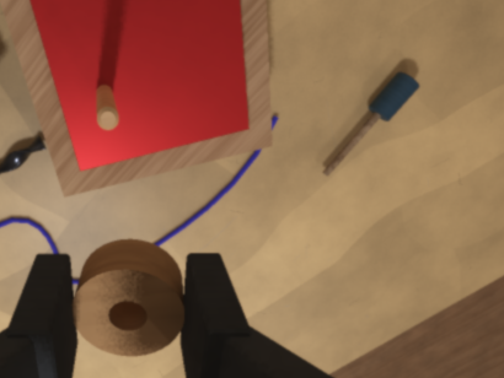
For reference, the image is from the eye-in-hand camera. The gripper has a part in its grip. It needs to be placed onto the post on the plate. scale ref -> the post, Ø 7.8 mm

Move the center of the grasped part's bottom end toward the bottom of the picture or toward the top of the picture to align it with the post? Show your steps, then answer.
Leading end at [131, 282], post at [108, 119]
Gap along the axis ≈ 73.4 mm
Pushed straight on, it lands at [117, 183]
Its miss has a component of 64.4 px toward the bottom of the picture
Scale that way ≈ 2.75 px/mm
Offset = 64.4 / 2.75 = 23.4 mm
=> up

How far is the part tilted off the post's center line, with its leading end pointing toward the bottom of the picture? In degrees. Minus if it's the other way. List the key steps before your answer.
Leading end at [131, 282]
10 mm back along its center line: [128, 309]
If it were straight, that would be at [134, 306]
The difference has a component of 2.8 px toward the bottom of the picture
At about 3.75 px/mm, that's 2.8 / 3.75 = 0.7 mm
Its rear end leans asin(0.7 / 10) = 4° that way, so its leading end points toward the top of the picture
=> -4

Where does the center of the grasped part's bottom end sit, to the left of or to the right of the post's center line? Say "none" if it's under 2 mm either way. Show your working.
Leading end at [131, 282], post at [108, 119]
Gap along the axis ≈ 73.4 mm
Pushed straight on, it lands at [117, 183]
Its miss has a component of 7.6 px right
Scale that way ≈ 2.71 px/mm
Offset = 7.6 / 2.71 = 2.8 mm
=> right

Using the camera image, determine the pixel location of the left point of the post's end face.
[100, 119]

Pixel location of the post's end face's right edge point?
[115, 119]
